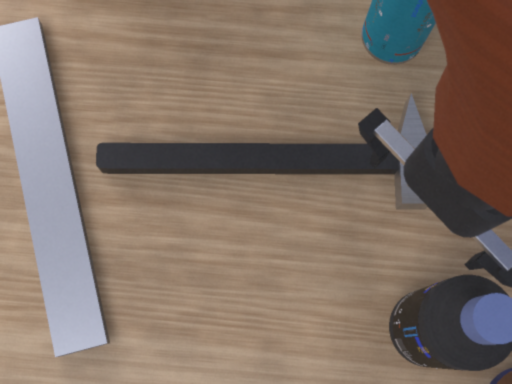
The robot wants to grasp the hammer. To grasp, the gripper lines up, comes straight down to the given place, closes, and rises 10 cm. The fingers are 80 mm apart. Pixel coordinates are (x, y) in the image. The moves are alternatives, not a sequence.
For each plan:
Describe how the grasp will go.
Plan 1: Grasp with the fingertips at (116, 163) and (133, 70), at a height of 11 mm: A finger hits the hammer on the way in.
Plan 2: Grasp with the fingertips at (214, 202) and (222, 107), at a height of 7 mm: It swings in the fingers, since they grip too far from its center of mass.
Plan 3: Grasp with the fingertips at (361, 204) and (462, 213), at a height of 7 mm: The body of the gripper hits the bottle on the way in.
